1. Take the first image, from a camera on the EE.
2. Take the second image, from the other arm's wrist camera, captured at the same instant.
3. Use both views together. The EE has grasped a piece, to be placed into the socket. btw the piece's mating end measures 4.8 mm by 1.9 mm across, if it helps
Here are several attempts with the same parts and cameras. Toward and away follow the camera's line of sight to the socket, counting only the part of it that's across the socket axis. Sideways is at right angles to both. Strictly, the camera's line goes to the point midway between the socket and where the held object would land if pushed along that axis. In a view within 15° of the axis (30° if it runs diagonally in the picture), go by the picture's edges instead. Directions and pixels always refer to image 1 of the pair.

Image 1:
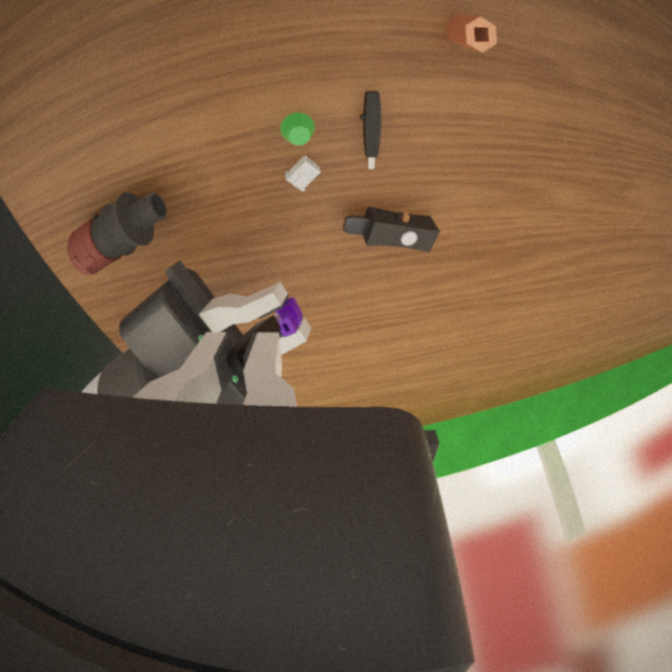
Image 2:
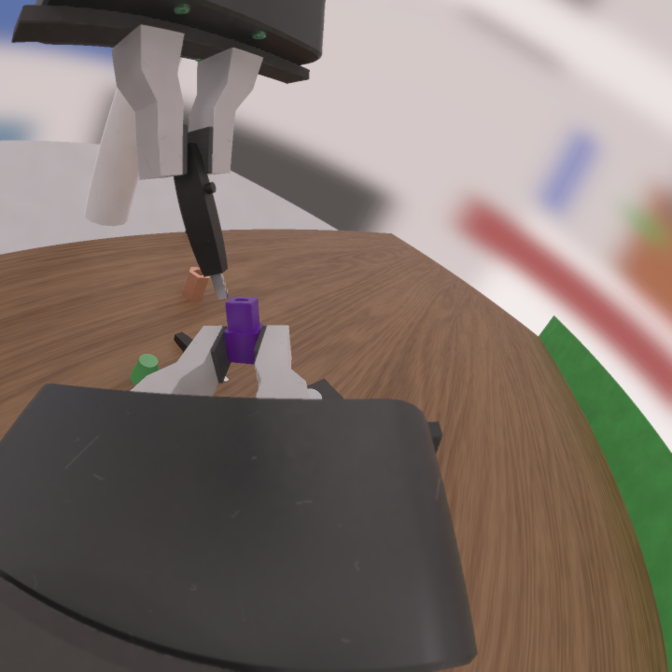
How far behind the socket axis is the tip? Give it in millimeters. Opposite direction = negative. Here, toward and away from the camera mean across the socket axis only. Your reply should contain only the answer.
-5
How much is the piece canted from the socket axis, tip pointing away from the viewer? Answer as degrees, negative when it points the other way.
5
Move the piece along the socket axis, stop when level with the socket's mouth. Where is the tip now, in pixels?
(279, 316)

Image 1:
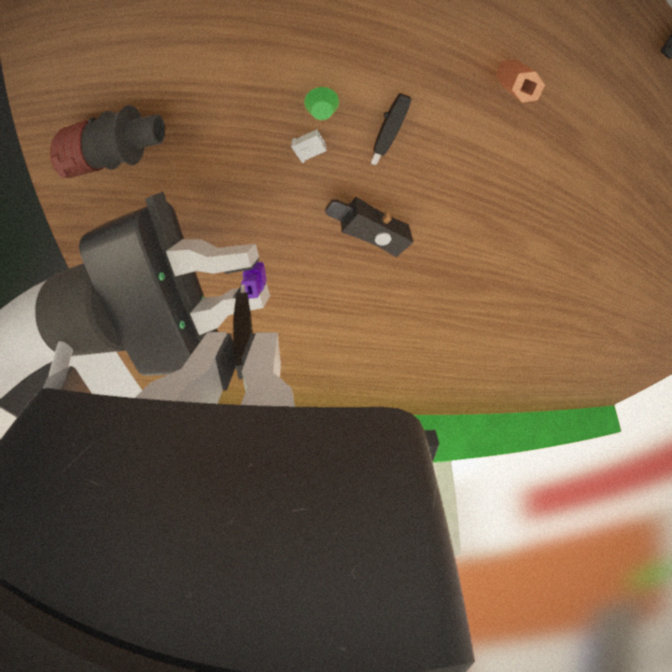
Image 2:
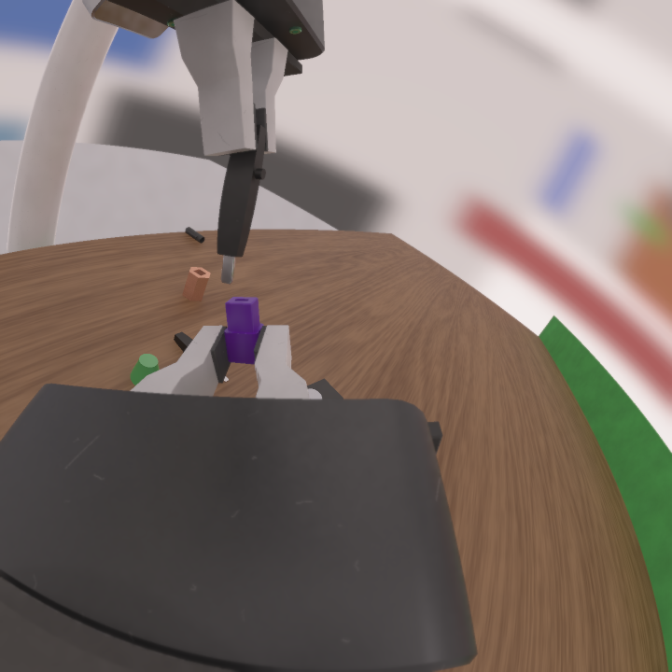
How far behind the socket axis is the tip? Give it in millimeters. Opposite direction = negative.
-4
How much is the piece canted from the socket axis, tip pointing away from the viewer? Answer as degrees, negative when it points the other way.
-3
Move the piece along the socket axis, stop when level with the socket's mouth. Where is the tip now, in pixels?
(245, 282)

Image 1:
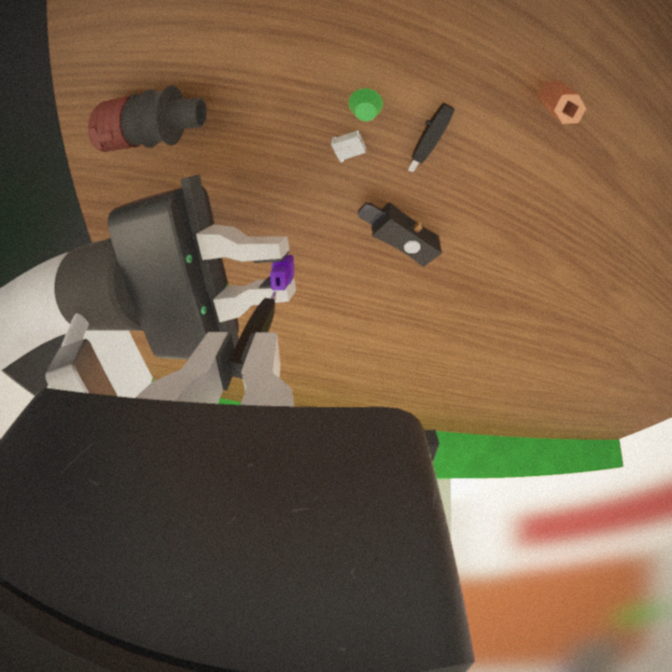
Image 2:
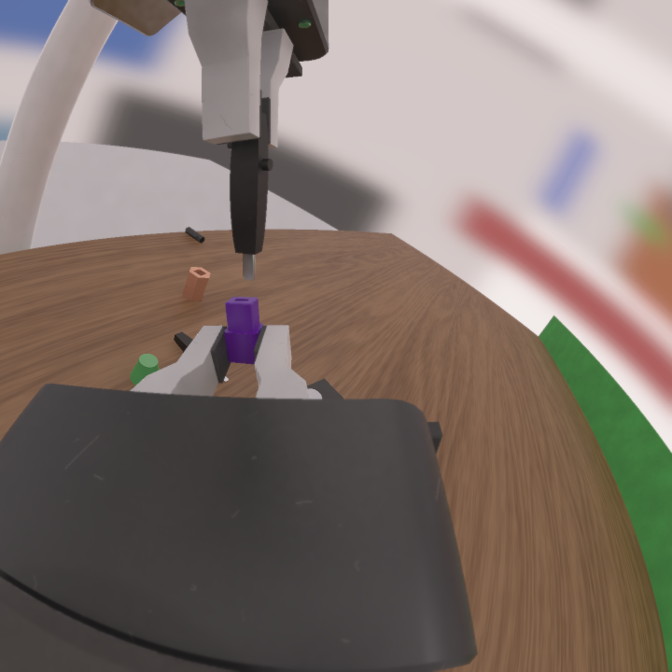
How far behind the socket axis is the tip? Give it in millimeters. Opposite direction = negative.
3
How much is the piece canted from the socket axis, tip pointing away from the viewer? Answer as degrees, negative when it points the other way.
-5
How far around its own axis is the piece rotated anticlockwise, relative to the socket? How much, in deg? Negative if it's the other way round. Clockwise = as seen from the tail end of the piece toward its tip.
-8
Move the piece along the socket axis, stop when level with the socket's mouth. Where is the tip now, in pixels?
(277, 288)

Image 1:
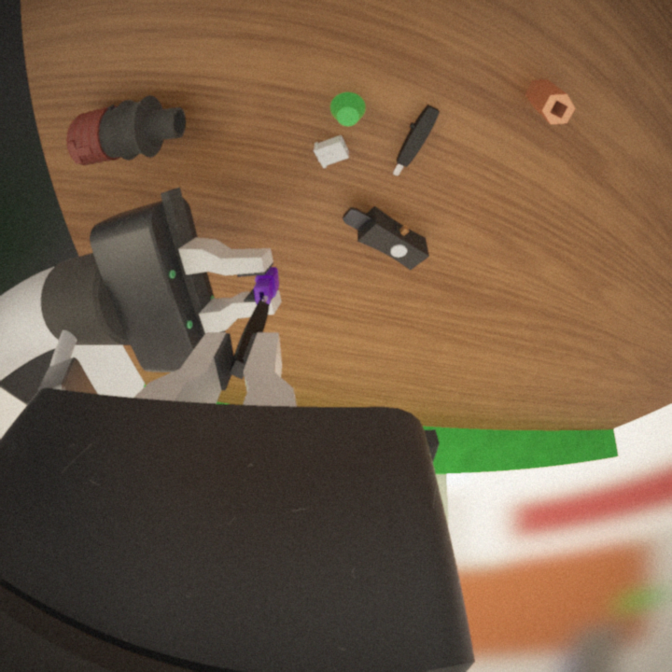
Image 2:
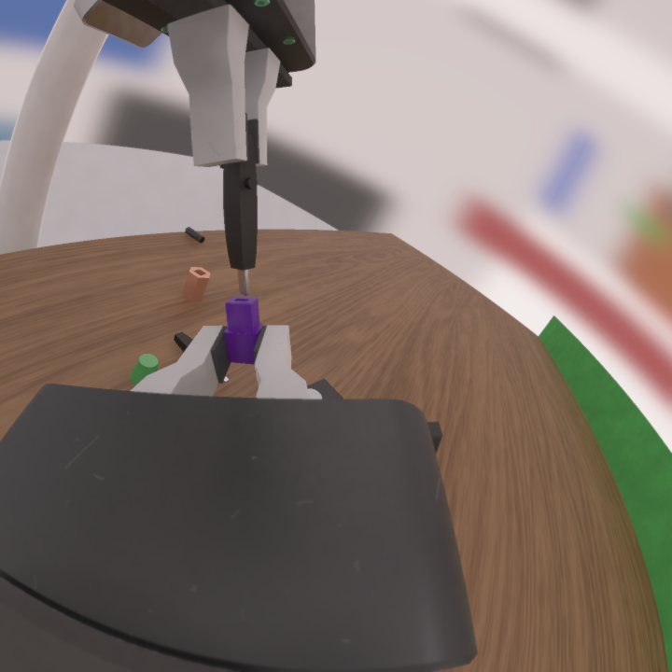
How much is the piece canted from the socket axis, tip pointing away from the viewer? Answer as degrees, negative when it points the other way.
0
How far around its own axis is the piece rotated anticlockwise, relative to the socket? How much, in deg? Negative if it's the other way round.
-32
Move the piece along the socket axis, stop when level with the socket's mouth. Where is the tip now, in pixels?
(265, 297)

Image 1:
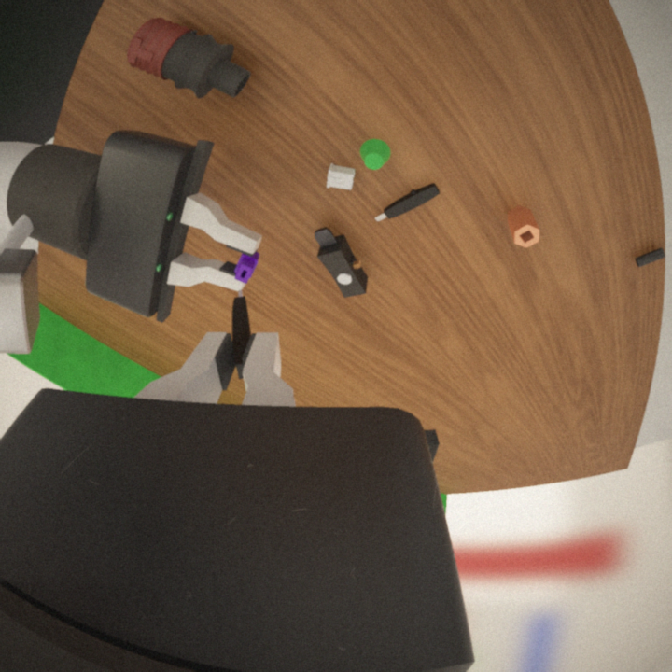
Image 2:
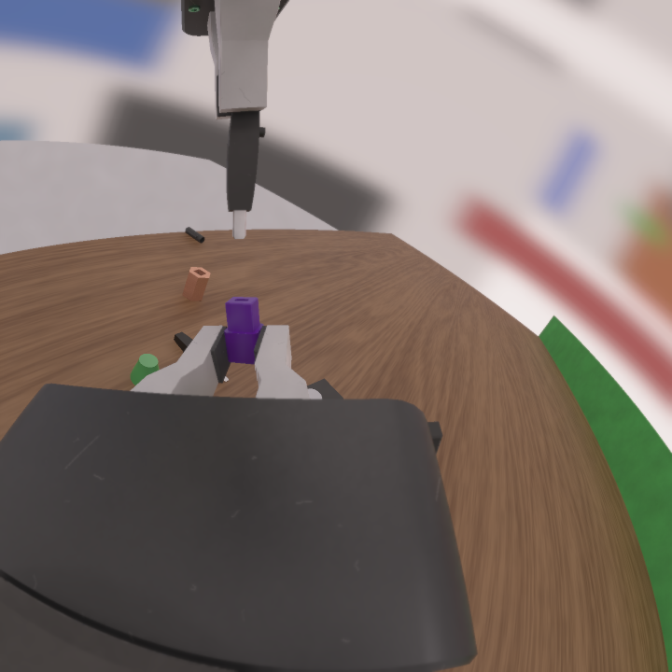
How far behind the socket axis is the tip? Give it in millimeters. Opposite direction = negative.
0
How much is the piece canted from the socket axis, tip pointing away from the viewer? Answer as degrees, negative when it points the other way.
-1
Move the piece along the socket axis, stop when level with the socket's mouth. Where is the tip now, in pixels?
(245, 275)
